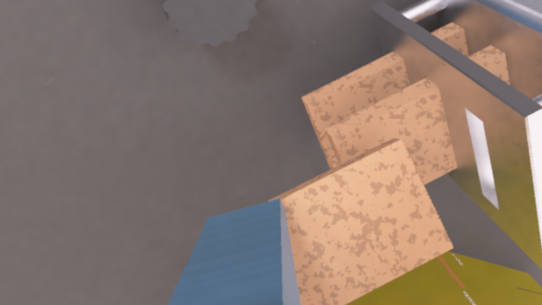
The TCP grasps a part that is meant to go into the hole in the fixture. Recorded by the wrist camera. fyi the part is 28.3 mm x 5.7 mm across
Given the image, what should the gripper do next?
Twist the part 31° clockwise, as seen from its back end. Then push it straight in.
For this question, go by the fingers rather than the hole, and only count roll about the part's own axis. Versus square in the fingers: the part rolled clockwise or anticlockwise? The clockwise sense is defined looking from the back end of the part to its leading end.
Anticlockwise
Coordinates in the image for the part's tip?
(423, 191)
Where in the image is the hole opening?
(482, 161)
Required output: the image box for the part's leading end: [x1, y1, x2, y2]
[394, 137, 453, 247]
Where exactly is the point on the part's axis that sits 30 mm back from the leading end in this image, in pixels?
(311, 249)
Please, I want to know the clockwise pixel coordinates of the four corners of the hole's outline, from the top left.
(464, 107), (482, 121), (499, 210), (482, 194)
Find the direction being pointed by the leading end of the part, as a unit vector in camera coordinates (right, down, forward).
[0.90, -0.44, 0.08]
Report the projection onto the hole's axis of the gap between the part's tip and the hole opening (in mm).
16.1 mm
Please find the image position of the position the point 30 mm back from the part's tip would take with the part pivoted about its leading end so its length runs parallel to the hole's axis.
(311, 249)
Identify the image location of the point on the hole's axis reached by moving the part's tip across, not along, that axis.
(423, 191)
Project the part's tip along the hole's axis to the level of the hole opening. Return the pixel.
(482, 161)
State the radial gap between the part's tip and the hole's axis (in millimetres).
0.2 mm
